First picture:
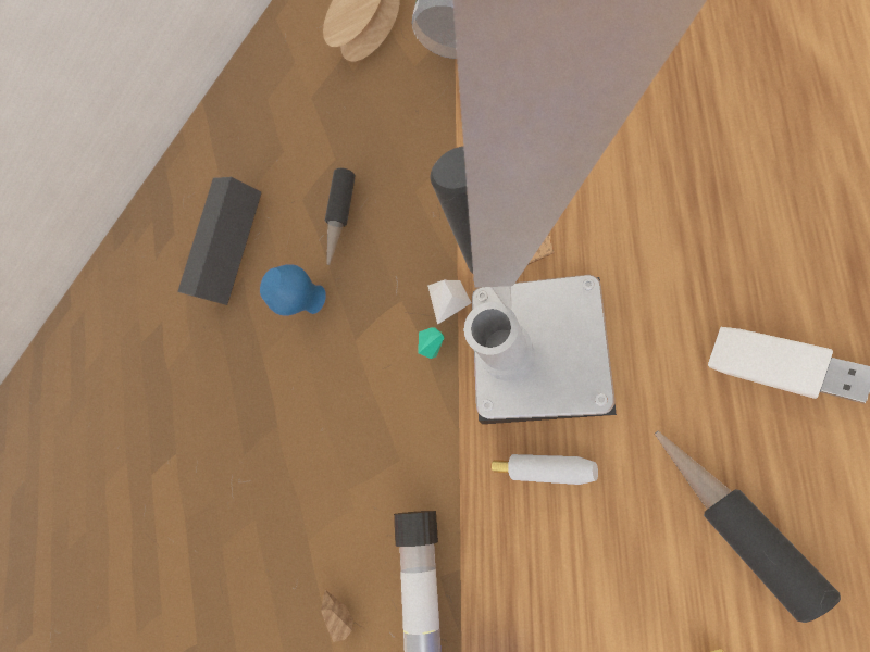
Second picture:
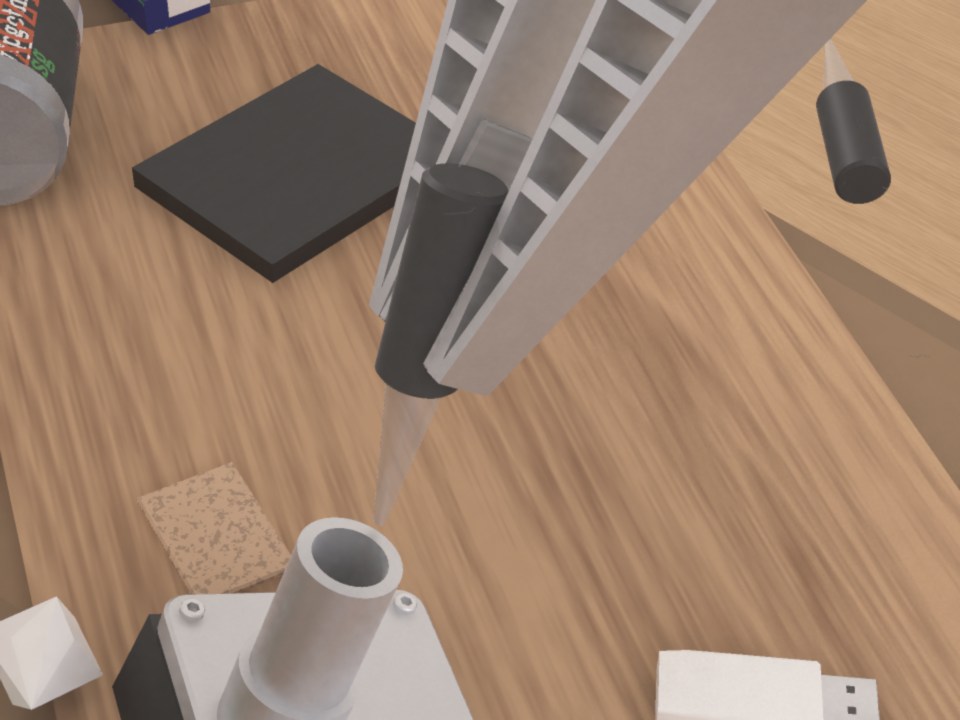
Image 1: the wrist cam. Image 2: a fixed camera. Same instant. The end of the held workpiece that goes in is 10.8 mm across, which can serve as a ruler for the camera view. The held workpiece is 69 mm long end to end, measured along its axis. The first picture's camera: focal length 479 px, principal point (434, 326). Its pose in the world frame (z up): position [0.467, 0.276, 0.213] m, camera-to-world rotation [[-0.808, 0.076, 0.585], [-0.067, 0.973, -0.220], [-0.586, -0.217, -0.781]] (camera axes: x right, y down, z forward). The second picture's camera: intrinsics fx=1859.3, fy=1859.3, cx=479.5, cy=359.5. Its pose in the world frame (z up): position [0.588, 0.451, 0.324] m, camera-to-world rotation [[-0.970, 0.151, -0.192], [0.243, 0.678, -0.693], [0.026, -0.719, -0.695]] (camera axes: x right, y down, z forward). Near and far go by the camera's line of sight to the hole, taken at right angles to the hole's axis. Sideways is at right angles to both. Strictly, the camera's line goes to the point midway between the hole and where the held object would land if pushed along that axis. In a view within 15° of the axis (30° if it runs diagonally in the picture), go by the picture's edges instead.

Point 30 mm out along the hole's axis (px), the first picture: (474, 302)
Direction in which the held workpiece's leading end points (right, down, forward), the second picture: [-0.24, 0.87, 0.43]
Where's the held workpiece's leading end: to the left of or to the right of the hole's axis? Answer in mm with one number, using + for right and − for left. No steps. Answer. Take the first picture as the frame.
+9.3
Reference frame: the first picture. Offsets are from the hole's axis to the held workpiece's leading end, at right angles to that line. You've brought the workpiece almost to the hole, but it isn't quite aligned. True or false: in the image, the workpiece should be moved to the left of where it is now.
True
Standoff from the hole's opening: 2.1 mm
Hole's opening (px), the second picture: (350, 557)
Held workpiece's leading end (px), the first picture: (508, 307)
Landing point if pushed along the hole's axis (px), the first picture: (509, 308)
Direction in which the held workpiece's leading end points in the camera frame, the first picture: [0.30, 0.45, 0.84]
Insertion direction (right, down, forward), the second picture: [-0.34, 0.75, 0.56]
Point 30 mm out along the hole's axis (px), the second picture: (403, 435)
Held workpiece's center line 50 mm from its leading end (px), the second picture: (442, 280)
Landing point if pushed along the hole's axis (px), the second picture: (375, 530)
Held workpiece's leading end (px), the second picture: (378, 522)
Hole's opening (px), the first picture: (490, 328)
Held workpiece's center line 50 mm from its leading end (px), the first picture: (477, 217)
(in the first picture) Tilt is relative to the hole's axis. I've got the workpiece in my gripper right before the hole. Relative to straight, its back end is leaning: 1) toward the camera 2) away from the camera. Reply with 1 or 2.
2
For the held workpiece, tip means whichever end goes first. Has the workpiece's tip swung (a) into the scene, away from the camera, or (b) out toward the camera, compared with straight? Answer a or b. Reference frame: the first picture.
b
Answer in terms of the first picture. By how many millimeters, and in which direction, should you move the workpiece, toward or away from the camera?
3.2 mm toward the camera
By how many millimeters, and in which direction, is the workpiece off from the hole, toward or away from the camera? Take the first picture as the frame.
3.2 mm away from the camera
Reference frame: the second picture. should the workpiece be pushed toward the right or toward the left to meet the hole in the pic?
toward the left
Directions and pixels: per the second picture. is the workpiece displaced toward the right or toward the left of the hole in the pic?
toward the right
